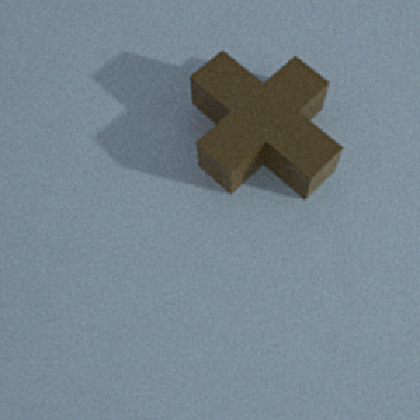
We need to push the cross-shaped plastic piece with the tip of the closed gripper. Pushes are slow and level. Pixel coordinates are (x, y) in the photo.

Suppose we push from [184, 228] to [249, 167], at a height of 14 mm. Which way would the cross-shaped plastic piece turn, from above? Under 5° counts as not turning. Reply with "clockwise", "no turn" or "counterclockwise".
counterclockwise
